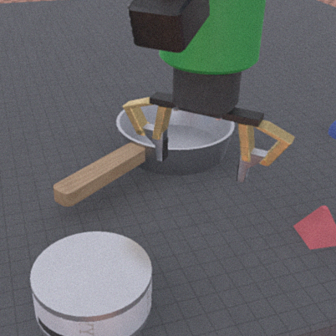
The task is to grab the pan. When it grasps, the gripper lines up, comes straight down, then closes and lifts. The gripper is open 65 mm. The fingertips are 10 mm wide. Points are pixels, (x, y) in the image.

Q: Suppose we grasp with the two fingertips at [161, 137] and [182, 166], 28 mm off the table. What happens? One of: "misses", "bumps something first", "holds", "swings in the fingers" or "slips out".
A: swings in the fingers
